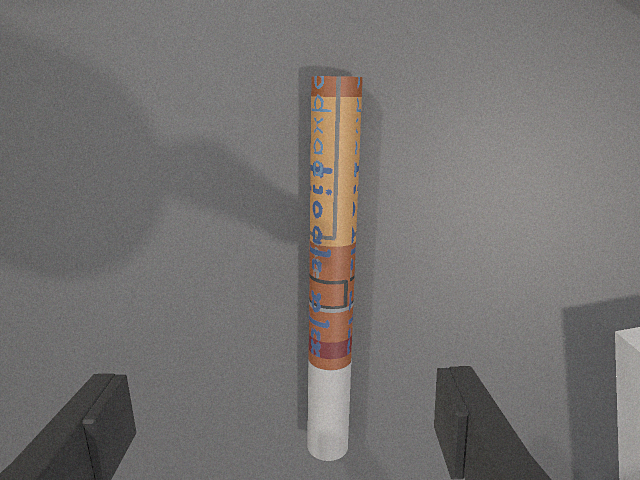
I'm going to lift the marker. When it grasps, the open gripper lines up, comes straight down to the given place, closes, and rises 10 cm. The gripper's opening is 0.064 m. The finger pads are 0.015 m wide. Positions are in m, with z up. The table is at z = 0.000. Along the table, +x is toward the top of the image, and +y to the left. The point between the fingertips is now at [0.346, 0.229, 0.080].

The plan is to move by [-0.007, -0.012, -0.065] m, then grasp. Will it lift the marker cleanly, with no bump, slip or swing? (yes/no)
no
